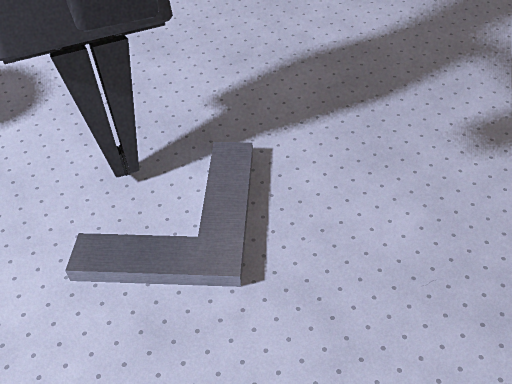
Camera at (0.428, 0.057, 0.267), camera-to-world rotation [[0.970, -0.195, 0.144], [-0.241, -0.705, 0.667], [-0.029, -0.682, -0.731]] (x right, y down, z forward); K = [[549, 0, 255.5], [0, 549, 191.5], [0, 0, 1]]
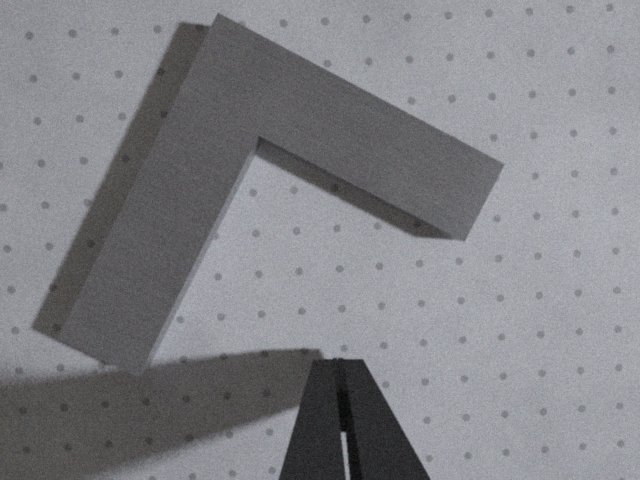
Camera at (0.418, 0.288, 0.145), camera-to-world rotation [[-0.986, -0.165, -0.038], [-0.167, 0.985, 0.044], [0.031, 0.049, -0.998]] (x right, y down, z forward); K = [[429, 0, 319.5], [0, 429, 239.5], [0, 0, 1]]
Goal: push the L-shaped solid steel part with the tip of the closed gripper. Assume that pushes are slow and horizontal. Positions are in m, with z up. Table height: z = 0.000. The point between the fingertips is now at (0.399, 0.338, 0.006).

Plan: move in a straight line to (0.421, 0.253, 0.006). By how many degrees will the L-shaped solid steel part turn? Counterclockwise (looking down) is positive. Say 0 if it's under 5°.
23

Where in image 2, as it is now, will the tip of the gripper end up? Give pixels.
(314, 107)

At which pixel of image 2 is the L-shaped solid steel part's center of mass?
(260, 180)
